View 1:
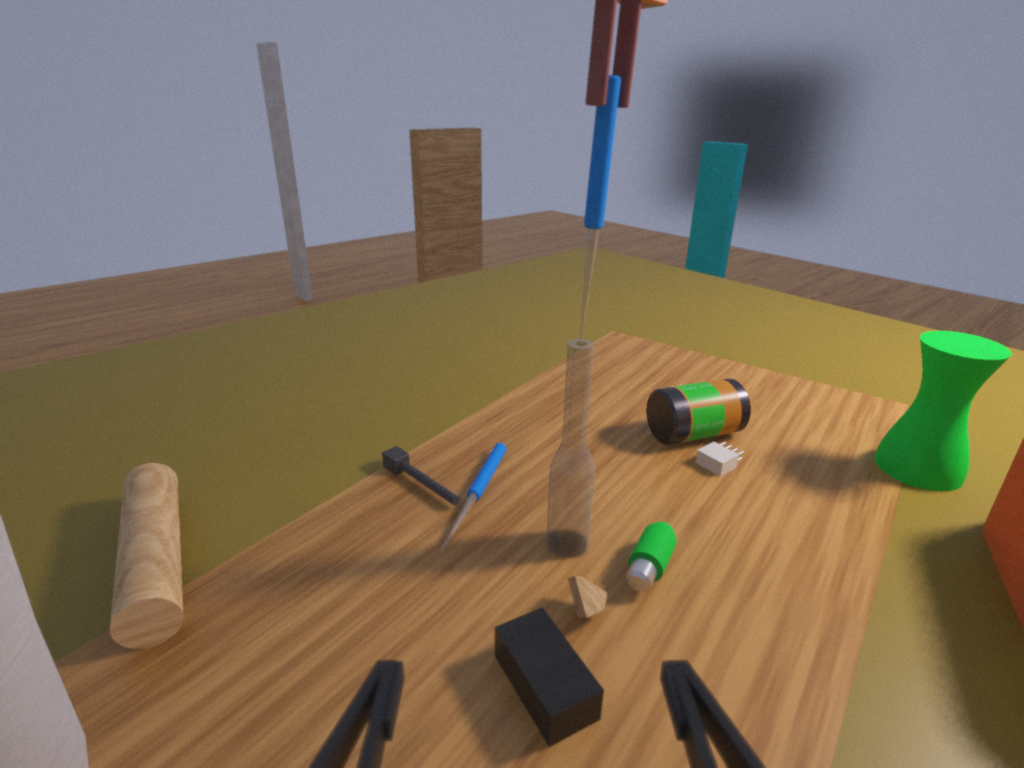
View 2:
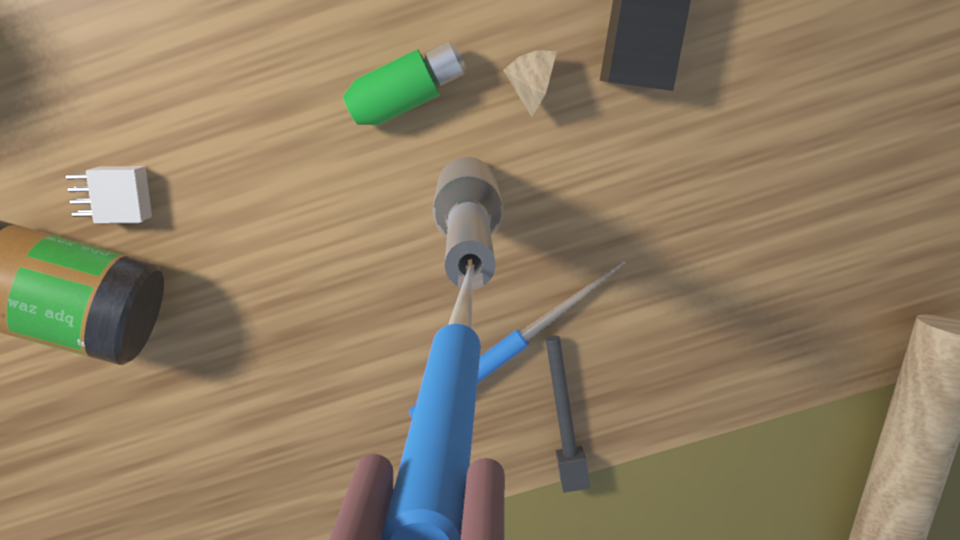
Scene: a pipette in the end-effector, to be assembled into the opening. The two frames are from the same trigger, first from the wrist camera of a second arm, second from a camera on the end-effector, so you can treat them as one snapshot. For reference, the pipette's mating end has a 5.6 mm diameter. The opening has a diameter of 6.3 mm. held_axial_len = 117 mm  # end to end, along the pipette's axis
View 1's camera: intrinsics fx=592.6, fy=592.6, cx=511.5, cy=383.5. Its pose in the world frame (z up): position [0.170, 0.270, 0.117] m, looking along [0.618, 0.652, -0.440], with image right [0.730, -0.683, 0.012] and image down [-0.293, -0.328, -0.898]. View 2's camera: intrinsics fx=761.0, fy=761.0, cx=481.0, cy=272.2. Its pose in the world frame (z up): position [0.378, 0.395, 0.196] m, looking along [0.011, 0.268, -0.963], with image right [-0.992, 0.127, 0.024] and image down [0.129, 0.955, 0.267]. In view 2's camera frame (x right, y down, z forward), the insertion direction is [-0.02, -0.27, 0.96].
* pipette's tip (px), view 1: (580, 339)
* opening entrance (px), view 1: (580, 343)
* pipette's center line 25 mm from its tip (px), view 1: (586, 290)
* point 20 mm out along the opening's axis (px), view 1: (583, 305)
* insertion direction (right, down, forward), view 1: [-0.01, 0.90, 0.44]
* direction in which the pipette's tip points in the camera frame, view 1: [-0.06, 0.91, 0.41]
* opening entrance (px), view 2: (470, 265)
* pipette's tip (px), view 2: (470, 268)
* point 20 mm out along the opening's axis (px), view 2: (471, 287)
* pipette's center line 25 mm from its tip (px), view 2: (465, 297)
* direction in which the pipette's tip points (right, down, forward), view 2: [0.03, -0.27, 0.96]
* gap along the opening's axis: 2 mm
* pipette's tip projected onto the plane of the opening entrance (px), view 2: (470, 265)
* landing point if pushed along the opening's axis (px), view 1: (580, 343)
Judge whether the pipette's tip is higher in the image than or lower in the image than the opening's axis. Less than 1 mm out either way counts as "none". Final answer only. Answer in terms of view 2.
none
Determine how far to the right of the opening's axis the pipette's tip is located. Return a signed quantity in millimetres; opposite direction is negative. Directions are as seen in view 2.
0
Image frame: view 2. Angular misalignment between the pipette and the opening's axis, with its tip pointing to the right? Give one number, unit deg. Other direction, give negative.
3.3
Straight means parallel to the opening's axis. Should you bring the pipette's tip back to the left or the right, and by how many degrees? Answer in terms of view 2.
The left, 3.3°
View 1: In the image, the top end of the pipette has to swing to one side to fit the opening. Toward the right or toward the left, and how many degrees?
Toward the left, 2.4°
